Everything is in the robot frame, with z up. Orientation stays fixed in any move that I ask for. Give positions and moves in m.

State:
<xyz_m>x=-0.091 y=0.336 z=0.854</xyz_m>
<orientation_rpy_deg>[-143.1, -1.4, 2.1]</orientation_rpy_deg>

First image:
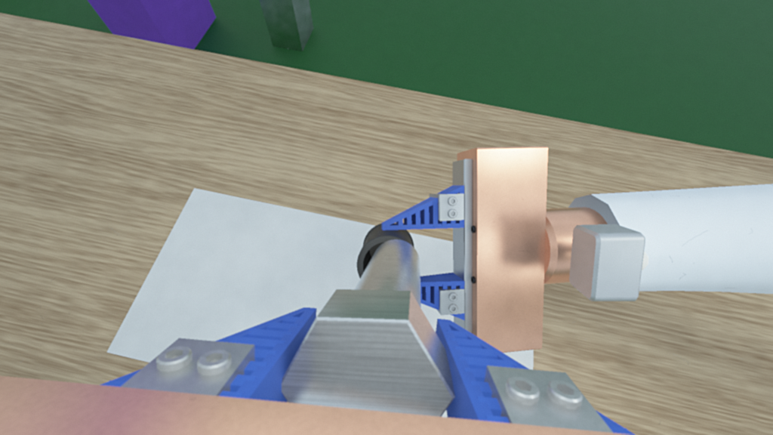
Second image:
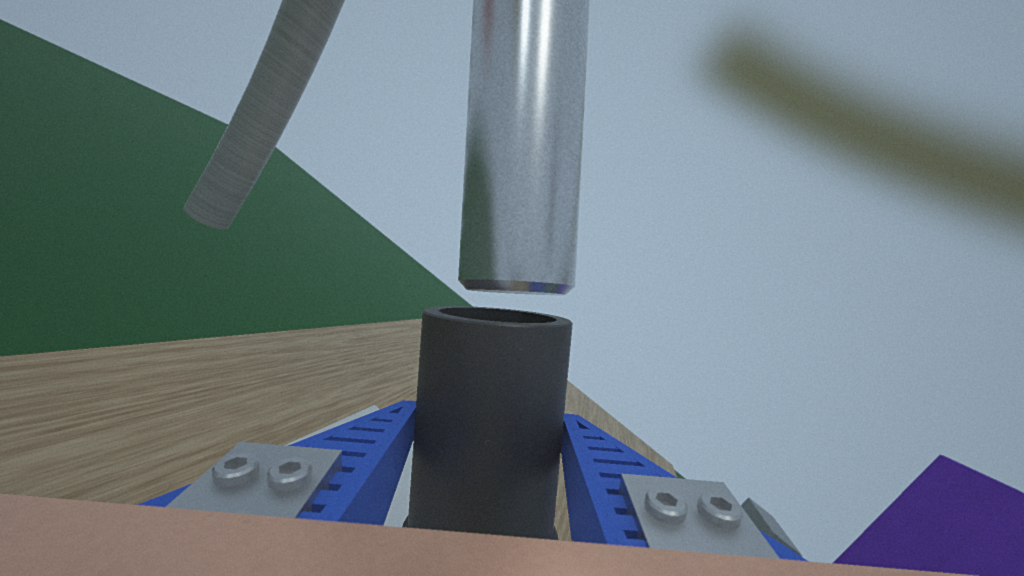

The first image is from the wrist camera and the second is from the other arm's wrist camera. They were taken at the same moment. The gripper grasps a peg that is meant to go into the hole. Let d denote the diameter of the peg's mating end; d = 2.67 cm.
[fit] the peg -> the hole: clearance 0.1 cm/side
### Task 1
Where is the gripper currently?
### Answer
x=-0.091 y=0.336 z=0.854
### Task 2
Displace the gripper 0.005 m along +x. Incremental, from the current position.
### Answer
x=0.005 y=0.000 z=0.000
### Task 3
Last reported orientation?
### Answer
[-143.1, -1.4, 2.1]
